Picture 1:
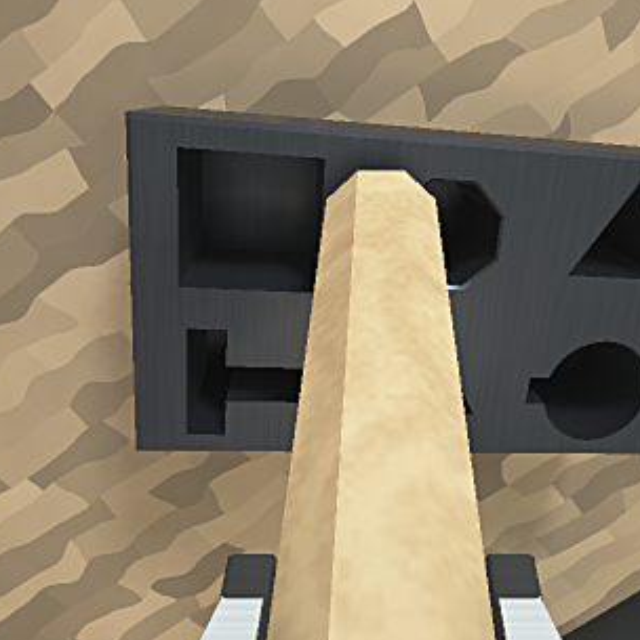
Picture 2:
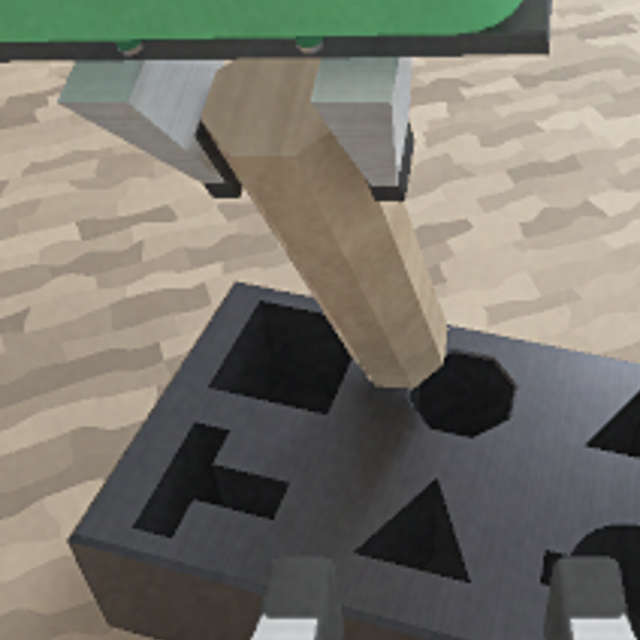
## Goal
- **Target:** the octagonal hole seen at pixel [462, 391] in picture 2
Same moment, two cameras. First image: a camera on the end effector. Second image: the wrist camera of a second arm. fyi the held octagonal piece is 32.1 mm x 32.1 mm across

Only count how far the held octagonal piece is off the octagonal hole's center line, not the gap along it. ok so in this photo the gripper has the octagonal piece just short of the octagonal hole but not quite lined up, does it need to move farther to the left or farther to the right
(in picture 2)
farther to the right
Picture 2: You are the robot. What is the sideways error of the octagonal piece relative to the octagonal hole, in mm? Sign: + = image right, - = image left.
-22.0 mm
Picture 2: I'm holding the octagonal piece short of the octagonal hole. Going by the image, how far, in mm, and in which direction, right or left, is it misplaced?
22.0 mm, left
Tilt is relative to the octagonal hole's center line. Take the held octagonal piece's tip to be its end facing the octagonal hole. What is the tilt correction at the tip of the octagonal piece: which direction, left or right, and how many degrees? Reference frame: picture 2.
Left, 9.6°
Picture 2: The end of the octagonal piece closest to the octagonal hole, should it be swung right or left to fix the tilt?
It should be swung left.
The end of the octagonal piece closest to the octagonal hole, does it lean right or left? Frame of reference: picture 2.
It leans right.
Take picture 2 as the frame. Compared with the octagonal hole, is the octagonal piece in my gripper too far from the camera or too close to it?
It's too far from the camera.
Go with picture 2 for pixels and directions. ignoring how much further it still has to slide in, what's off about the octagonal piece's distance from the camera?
it's too far
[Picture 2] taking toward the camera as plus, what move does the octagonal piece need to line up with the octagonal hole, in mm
+11.6 mm
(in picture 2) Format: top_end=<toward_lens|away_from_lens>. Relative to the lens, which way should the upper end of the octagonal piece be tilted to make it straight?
top_end=away_from_lens
